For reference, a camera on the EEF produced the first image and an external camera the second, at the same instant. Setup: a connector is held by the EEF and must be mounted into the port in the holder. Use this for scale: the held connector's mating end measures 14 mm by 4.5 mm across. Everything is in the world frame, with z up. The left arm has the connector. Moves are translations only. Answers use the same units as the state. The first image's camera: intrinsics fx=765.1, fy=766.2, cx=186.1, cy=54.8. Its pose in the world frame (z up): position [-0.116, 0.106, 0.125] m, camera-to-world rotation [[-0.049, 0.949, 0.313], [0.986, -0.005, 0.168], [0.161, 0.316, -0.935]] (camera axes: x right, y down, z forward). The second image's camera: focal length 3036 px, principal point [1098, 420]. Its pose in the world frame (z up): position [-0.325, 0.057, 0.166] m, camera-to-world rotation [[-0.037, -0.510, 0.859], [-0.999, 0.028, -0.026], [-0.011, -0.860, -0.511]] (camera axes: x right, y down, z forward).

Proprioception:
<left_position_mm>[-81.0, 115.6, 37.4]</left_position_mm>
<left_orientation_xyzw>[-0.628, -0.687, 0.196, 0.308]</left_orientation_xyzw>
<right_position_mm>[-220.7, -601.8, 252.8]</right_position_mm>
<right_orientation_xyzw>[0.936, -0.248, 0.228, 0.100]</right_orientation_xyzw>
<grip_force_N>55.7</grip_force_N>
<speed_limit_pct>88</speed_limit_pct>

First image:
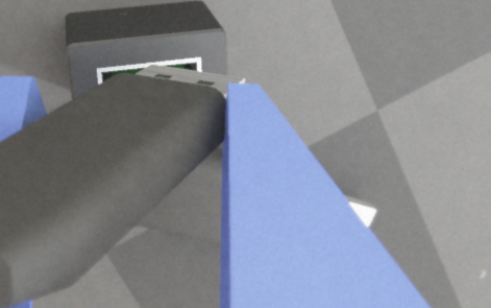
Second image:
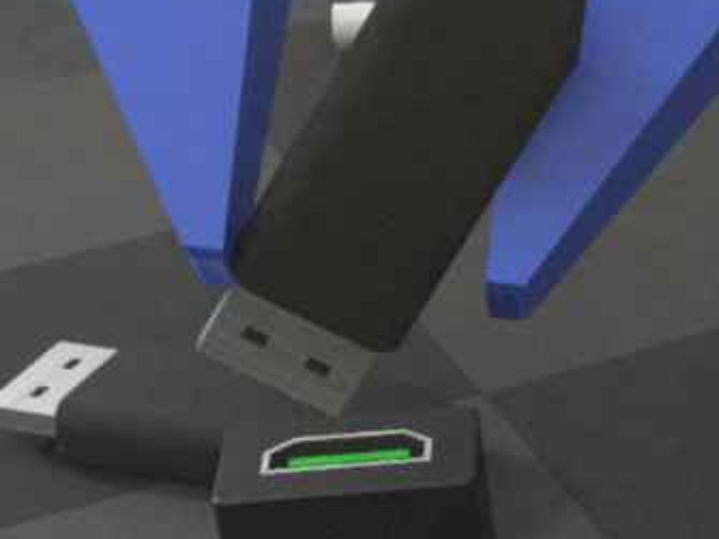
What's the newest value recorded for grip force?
55.7 N

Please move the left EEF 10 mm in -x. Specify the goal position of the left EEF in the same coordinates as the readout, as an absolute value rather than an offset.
[-91.0, 115.6, 37.4]

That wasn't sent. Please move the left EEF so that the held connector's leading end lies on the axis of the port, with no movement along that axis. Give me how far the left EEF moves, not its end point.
[3.3, -5.1, 0.0]
